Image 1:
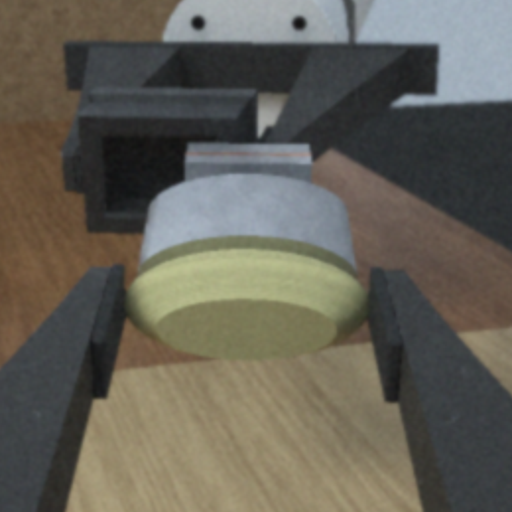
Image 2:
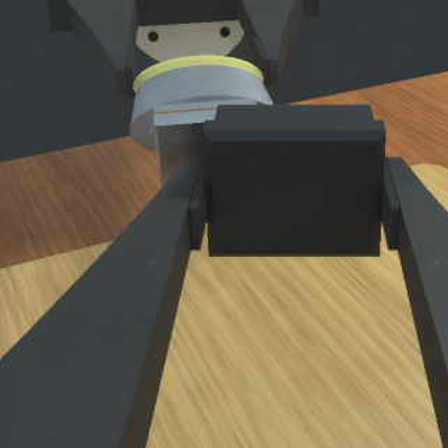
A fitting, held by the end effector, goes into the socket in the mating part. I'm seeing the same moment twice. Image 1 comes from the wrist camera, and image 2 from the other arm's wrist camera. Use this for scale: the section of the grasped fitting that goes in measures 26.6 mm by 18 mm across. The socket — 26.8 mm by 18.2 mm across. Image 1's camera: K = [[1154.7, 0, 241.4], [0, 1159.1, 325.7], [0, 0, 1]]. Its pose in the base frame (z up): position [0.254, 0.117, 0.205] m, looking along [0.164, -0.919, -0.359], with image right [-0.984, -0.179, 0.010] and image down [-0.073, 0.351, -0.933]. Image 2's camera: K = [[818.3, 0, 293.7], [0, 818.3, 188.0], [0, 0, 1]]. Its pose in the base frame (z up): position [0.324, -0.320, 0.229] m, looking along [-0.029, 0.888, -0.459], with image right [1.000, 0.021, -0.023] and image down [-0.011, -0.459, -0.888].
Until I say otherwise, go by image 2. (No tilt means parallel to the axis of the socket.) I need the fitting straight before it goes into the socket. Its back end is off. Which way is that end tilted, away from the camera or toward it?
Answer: Away from the camera.
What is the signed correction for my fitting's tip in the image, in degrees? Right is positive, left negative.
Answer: -8°
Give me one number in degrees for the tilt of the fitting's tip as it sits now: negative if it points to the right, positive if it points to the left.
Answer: -8°
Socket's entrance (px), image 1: (159, 177)
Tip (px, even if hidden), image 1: (248, 181)
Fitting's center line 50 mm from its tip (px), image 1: (247, 264)
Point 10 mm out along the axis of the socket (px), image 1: (149, 190)
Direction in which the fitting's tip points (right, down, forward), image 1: [0.01, -0.42, 0.91]
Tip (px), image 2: (210, 154)
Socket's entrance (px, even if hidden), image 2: (294, 158)
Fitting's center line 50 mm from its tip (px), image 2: (201, 97)
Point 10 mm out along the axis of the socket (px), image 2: (294, 143)
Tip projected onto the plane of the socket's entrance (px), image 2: (209, 157)
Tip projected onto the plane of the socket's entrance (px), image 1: (249, 178)
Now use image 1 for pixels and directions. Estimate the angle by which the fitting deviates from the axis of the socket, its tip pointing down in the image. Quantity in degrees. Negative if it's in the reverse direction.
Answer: -1
